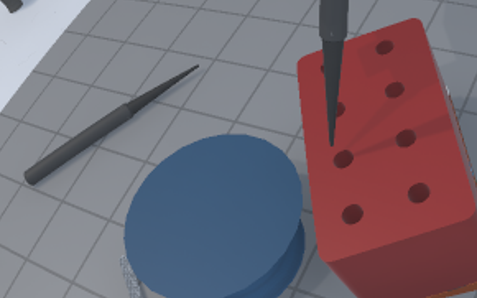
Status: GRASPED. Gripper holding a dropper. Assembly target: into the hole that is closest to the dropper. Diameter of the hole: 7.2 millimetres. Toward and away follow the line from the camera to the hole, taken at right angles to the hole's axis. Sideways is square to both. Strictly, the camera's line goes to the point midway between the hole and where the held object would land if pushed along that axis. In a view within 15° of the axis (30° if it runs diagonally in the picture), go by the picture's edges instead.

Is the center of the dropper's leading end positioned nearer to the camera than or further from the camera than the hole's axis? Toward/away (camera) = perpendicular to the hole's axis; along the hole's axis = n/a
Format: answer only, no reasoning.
Further
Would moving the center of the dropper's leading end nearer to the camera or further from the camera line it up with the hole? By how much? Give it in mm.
2 mm nearer
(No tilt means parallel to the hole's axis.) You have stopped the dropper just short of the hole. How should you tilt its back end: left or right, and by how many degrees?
Left, 25°
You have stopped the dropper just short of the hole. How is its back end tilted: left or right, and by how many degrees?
Right, 25°
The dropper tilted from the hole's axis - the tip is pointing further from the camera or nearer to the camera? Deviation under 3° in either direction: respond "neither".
Nearer
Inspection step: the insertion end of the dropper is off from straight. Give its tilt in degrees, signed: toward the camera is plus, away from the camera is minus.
5°
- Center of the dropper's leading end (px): [331, 145]
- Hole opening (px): [343, 159]
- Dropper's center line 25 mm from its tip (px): [332, 79]
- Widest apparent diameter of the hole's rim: 22 px
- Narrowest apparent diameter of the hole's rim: 17 px
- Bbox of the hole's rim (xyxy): [333, 149, 353, 168]
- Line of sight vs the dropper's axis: 51°
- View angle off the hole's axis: 40°
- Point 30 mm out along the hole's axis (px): [308, 104]
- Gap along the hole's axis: 7 mm
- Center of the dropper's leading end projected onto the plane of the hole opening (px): [339, 156]
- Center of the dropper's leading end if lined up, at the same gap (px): [335, 147]
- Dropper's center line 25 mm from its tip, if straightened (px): [301, 97]
